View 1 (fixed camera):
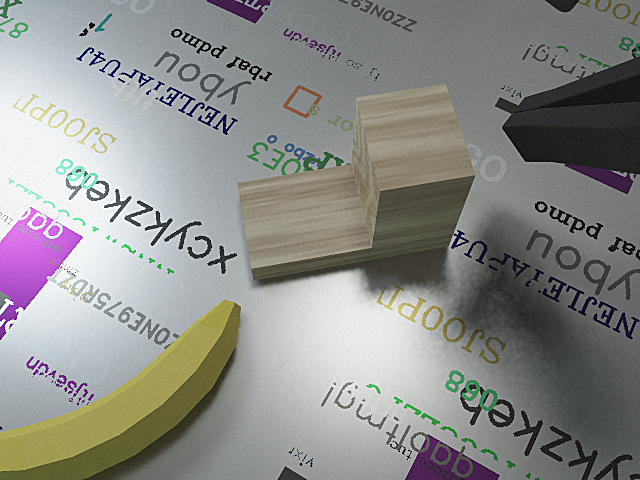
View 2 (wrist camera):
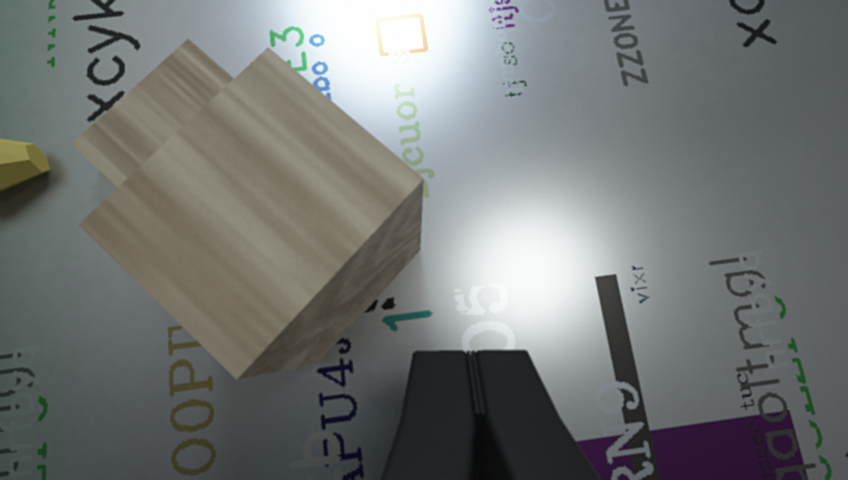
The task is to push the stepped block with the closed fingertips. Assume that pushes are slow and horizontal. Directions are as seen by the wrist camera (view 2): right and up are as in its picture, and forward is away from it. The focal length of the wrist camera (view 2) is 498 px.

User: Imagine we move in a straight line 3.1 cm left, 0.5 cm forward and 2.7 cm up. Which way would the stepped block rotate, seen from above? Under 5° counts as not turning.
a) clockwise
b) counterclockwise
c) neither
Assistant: c
